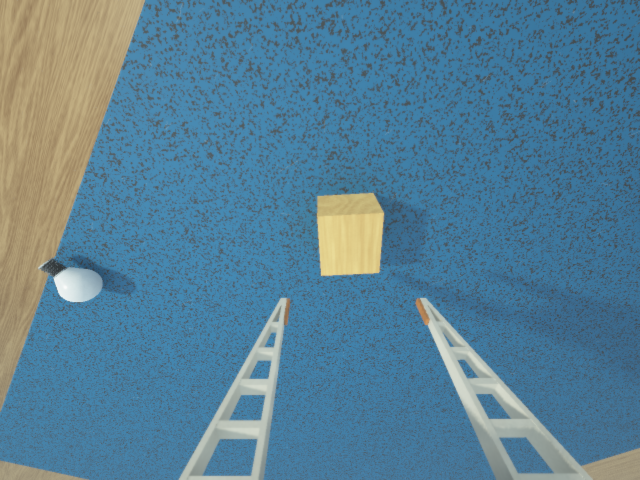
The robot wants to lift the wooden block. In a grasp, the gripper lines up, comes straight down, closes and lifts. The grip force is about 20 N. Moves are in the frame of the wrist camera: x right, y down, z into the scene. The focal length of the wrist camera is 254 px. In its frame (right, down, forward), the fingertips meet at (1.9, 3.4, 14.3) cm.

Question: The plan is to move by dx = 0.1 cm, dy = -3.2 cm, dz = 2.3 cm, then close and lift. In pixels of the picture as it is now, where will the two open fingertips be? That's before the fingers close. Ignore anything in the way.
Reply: (296, 242) and (404, 242)

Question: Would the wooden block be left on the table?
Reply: No.

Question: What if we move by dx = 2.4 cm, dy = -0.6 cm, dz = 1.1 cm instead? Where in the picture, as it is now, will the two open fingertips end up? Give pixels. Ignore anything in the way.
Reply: (331, 286) and (447, 286)

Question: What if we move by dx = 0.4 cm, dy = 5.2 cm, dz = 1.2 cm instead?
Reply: (298, 381) and (415, 380)
